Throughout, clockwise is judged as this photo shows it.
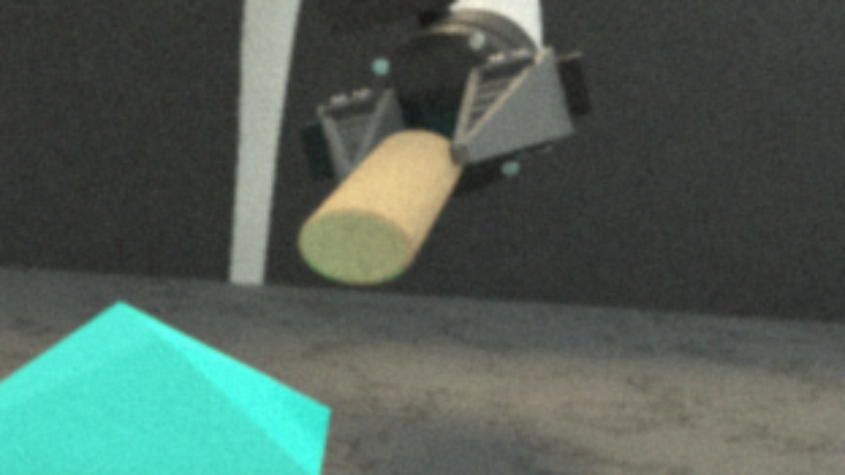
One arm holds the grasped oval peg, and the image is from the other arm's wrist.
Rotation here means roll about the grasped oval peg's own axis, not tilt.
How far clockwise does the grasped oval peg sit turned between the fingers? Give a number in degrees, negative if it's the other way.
+20.2
